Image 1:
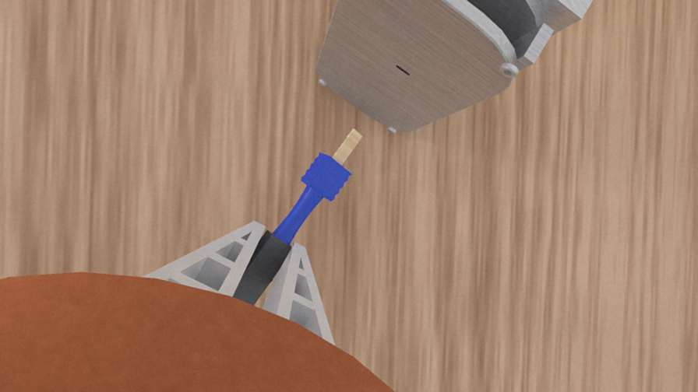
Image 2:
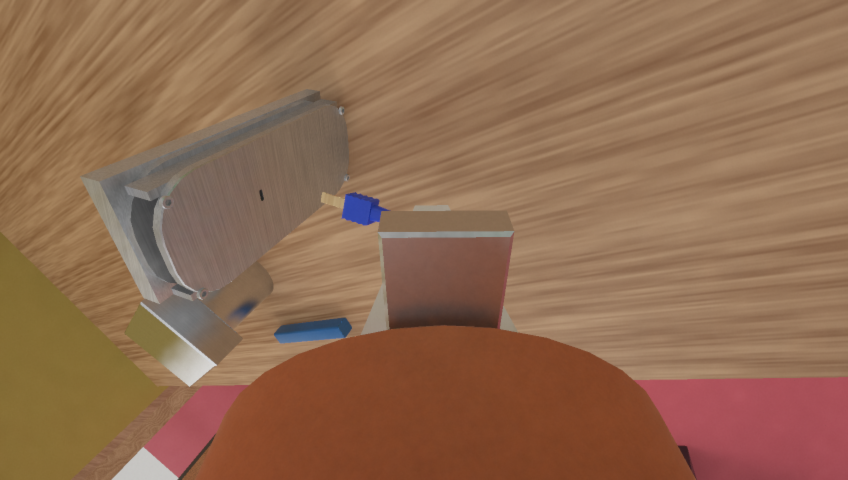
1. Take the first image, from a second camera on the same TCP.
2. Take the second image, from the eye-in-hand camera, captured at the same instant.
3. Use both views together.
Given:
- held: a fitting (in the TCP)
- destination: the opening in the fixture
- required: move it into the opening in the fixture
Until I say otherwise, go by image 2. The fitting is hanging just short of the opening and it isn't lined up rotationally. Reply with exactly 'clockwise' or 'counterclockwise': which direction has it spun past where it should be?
clockwise

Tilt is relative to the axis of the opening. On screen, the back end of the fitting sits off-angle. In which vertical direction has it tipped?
Down

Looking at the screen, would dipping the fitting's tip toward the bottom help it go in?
Yes

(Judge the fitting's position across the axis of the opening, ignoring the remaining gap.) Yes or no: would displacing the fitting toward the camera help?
Yes

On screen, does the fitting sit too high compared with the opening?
Yes

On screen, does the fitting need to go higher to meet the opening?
No

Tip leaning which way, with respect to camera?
Toward the camera.

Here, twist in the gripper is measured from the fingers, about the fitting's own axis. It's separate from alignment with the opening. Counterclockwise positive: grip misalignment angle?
-21°

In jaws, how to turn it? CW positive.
-21°
